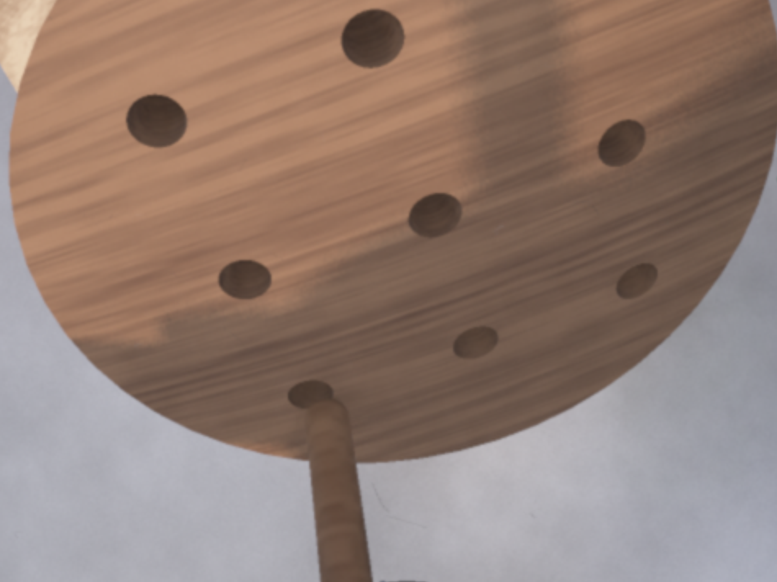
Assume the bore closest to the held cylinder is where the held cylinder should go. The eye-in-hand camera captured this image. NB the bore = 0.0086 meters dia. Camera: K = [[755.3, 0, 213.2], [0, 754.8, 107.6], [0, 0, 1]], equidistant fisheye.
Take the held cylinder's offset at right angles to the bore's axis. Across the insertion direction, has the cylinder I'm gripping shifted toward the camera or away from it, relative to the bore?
It has shifted away from the camera.

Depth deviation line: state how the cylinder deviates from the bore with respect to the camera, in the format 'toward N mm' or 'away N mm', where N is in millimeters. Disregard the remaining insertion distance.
away 2.4 mm

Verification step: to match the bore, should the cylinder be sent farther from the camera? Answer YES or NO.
NO

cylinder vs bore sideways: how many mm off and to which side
2.5 mm, right

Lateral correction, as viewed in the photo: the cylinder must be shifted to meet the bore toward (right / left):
Left

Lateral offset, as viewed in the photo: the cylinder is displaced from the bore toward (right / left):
Right

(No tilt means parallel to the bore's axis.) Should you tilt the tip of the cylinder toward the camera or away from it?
away

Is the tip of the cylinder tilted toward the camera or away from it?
toward
